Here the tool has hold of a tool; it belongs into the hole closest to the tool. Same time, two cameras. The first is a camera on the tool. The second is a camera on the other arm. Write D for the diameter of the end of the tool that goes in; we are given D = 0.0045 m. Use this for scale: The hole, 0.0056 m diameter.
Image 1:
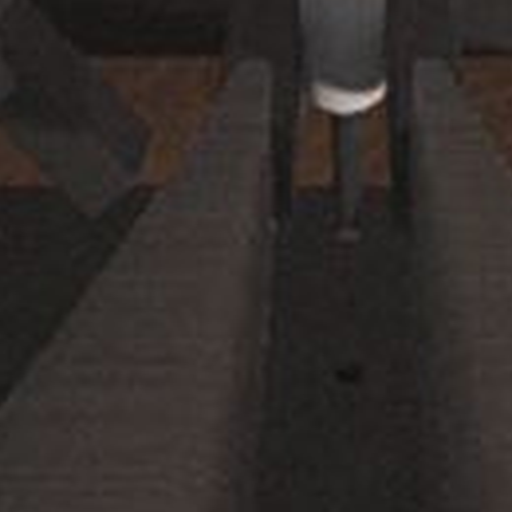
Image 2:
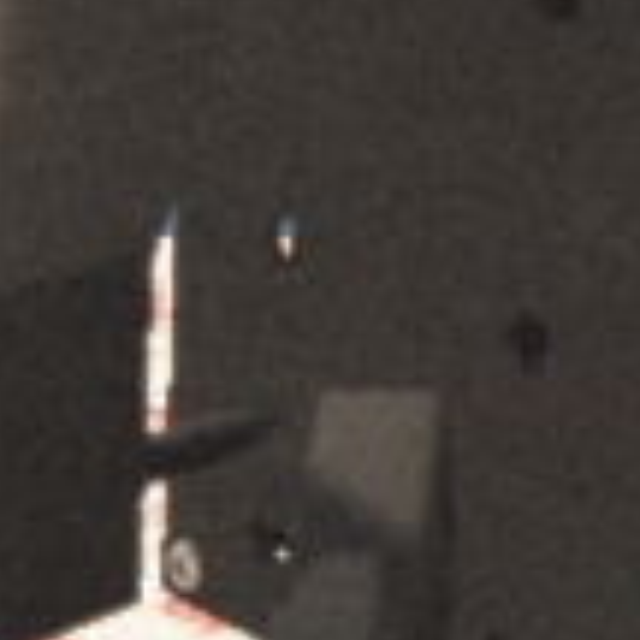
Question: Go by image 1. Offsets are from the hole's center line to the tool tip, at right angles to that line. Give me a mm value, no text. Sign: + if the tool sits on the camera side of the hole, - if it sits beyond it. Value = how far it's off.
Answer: 1

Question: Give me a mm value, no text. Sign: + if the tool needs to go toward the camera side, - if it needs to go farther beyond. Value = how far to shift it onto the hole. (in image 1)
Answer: -1

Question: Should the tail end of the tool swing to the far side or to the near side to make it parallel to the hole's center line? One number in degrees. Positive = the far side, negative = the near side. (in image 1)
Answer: +2

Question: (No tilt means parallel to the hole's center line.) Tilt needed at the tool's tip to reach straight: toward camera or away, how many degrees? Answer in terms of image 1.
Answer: Toward, 2°

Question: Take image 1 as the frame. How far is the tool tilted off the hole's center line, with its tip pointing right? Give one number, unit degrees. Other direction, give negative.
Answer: +1
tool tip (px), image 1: (347, 224)
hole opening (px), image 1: (347, 369)
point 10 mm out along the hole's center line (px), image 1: (347, 327)
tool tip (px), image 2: (279, 418)
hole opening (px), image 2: (527, 343)
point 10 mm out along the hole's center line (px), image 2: (459, 367)
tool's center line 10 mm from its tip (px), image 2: (196, 444)
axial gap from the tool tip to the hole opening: 34 mm
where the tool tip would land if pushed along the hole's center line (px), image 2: (528, 331)
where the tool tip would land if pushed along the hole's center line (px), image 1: (347, 375)
